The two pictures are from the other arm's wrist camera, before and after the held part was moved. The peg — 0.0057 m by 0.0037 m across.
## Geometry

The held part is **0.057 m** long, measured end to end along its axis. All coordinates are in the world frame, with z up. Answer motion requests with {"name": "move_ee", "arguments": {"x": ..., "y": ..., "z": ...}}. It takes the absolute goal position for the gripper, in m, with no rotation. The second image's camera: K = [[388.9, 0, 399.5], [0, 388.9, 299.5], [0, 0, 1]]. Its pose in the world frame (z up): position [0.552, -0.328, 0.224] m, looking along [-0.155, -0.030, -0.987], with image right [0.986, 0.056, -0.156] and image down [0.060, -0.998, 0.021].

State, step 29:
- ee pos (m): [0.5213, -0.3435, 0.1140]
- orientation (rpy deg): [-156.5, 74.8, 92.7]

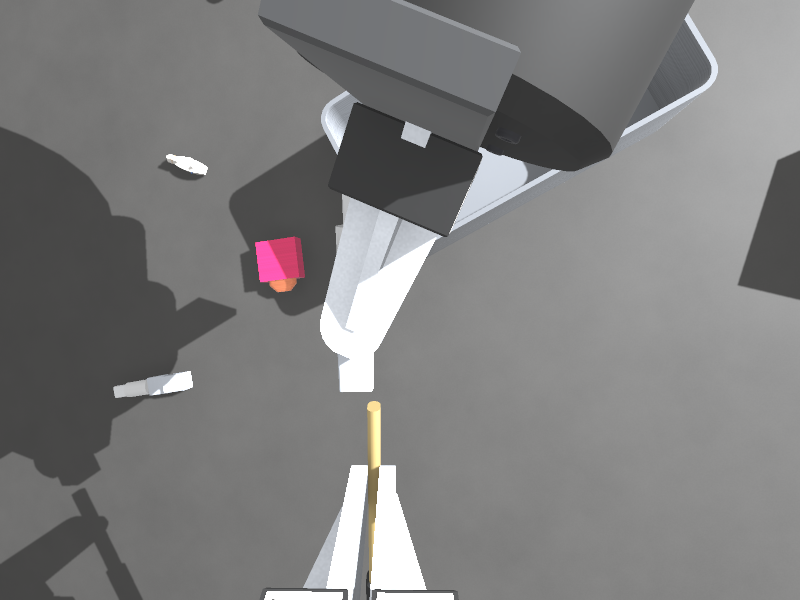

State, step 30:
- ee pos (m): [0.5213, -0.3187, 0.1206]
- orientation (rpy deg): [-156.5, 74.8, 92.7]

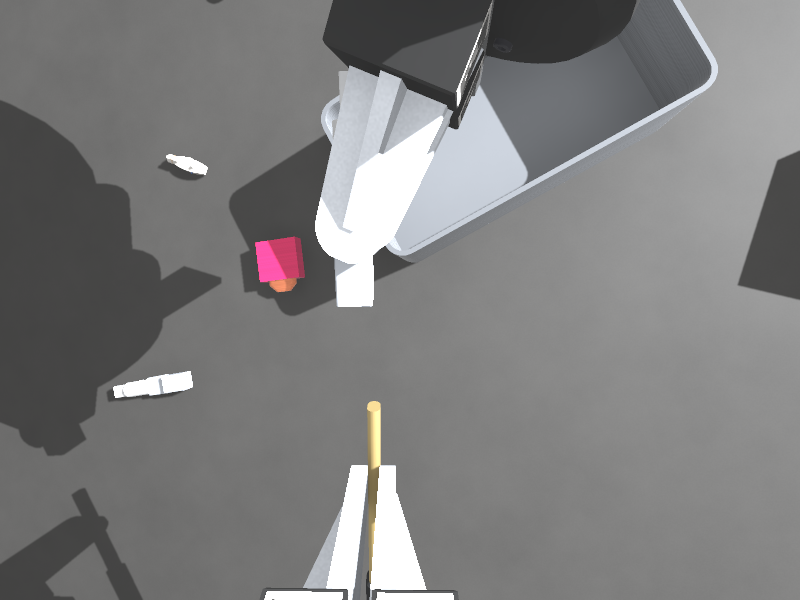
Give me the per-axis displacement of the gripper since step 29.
[0.0000, 0.0248, 0.0066]
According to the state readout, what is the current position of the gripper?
[0.5213, -0.3187, 0.1206]
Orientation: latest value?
[-156.5, 74.8, 92.7]
